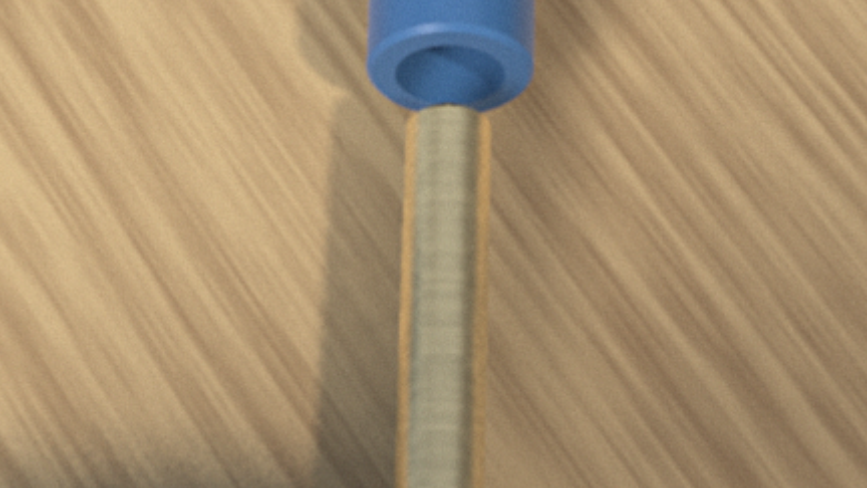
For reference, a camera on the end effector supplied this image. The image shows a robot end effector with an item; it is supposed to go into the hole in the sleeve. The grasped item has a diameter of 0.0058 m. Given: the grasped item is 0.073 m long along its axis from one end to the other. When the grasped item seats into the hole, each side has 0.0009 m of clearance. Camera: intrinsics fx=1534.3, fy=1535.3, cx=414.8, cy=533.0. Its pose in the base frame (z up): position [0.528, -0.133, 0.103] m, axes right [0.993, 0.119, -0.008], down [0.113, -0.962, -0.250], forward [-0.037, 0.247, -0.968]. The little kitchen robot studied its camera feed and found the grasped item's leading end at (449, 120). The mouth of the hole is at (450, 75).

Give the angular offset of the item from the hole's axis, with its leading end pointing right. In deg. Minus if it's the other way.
0
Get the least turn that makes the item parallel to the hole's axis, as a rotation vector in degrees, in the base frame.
[0, 0, 0]
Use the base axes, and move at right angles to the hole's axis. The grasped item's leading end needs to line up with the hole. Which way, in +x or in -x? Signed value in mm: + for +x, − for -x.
0.0
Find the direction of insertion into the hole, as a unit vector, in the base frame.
[-0.09, 1.00, 0.00]
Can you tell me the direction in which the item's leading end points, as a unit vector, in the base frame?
[-0.09, 1.00, -0.01]
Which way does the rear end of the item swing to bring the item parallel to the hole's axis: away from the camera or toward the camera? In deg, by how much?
0°
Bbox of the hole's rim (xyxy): [395, 45, 505, 104]
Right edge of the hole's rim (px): (505, 76)
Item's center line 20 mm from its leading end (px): (441, 397)
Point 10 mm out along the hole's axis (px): (447, 207)
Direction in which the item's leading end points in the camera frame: [0.03, -0.97, 0.26]
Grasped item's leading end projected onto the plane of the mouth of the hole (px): (450, 70)
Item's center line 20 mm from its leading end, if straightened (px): (443, 397)
